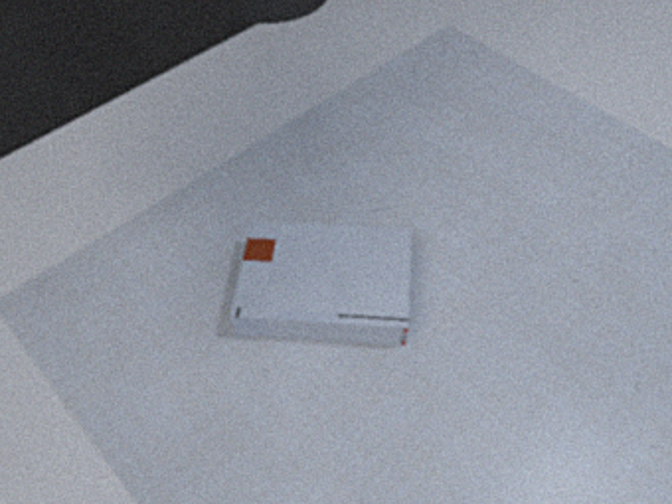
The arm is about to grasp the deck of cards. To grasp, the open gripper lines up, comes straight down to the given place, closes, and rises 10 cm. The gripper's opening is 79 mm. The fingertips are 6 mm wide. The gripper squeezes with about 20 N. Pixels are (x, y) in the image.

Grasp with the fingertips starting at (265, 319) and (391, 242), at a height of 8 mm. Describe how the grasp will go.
A finger hits the deck of cards on the way in.
